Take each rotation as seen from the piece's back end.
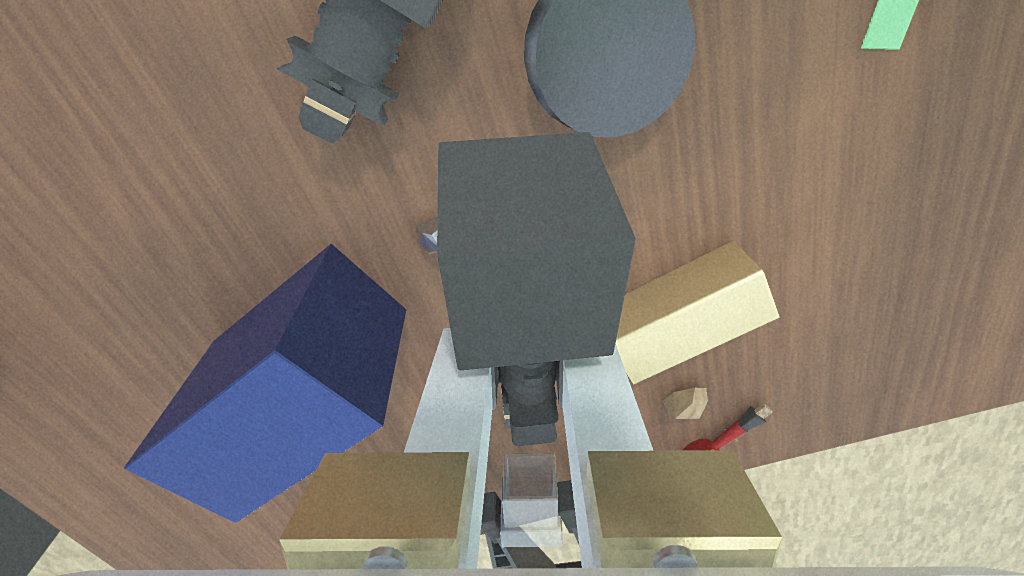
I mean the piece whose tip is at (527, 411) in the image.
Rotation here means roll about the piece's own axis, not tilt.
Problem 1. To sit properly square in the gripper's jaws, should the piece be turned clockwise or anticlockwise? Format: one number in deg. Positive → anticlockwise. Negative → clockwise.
-6
